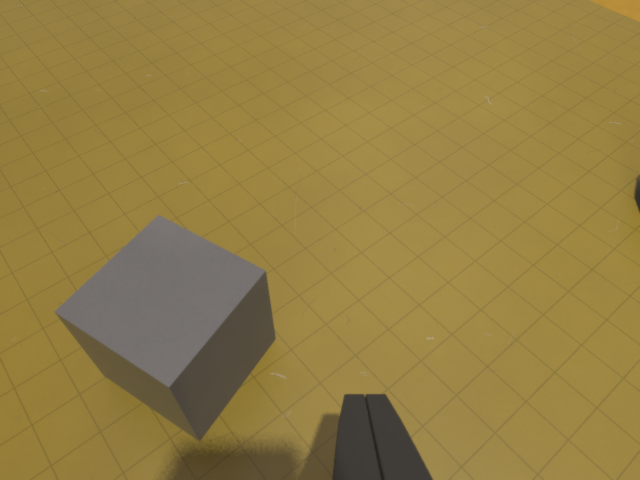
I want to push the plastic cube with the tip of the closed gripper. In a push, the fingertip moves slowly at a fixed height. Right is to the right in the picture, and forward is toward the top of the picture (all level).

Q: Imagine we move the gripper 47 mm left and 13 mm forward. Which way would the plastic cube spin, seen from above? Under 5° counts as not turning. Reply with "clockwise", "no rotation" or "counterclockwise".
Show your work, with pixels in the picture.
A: The push goes from (364, 426) to (166, 372).
In the picture, it goes mostly left.
The center of mass is at (178, 327). Projected to the push's height, it's at (171, 310).
The push's line passes below the center of mass.
Pushing left, below the center of mass, turns it clockwise.
Answer: clockwise
